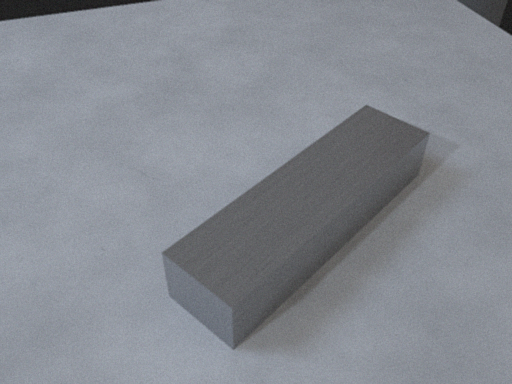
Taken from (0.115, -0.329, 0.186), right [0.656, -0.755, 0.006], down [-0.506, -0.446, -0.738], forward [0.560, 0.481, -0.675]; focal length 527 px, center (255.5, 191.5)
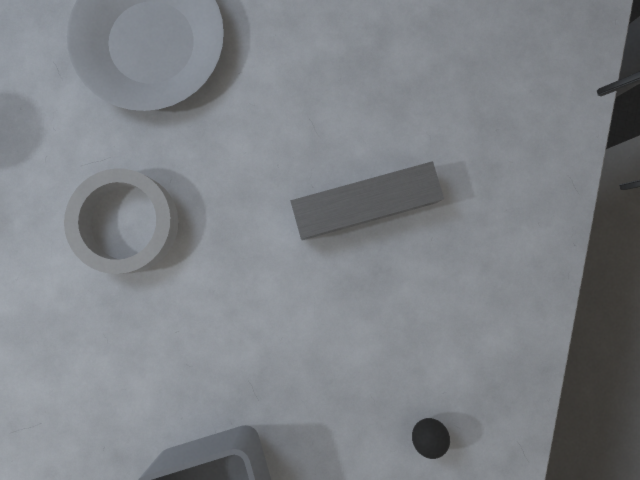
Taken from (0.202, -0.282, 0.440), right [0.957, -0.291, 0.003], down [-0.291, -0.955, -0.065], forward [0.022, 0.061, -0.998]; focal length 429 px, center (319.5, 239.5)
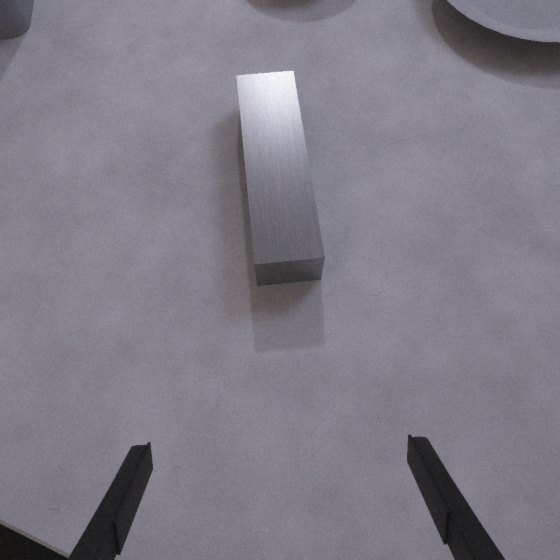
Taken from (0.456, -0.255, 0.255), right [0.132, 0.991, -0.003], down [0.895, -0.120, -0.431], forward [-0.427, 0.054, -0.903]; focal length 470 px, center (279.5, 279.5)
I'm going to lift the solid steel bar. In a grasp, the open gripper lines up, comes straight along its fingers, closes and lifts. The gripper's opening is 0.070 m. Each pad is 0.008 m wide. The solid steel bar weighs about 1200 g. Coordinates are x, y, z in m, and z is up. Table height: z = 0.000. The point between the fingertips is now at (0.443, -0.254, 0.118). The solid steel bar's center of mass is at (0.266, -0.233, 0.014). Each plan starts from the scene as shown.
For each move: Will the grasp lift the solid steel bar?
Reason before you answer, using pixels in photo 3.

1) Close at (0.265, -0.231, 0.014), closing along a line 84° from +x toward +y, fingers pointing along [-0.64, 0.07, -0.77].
Open fingertips: (223, 170) and (332, 167)
Their height above the table: 0.014 m
Way in: clear.
The fingers overlap it by 0.021 m from their tips.
Width at the pads: 0.040 m
Once gripped, the pads press on it about 5° from head-on.
Weight: about 1200 g
Center of mass: (276, 171)
The pads can hold that.
Answer: Yes

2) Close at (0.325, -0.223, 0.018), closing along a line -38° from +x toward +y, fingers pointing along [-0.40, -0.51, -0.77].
Open fingertips: (274, 294) and (334, 203)
Their height above the table: 0.018 m
Way in: clear.
The fingers overlap it by 0.016 m from their tips.
They meet a corner or a slope.
That's too steep for friction to hold.
Answer: No

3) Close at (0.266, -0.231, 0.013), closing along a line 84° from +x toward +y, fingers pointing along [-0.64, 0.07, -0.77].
Open fingertips: (224, 173) and (334, 171)
Their height above the table: 0.013 m
Way in: clear.
The fingers overlap it by 0.023 m from their tips.
Width at the pads: 0.040 m
Once gripped, the pads press on it about 5° from head-on.
Weight: about 1200 g
Center of mass: (276, 171)
The pads can hold that.
Answer: Yes
